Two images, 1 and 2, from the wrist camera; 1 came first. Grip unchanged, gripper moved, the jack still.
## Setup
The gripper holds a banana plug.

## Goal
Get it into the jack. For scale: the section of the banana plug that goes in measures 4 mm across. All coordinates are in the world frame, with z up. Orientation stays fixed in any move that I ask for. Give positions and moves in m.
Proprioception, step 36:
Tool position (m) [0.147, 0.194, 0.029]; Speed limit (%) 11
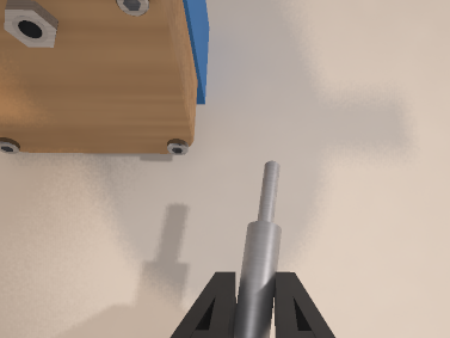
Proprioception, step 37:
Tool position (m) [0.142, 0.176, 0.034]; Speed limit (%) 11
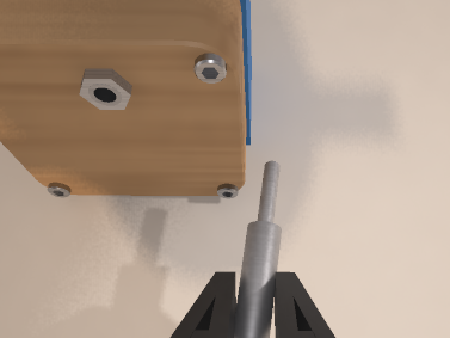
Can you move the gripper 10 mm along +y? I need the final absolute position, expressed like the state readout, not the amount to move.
[0.142, 0.186, 0.034]
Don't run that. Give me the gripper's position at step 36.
[0.147, 0.194, 0.029]
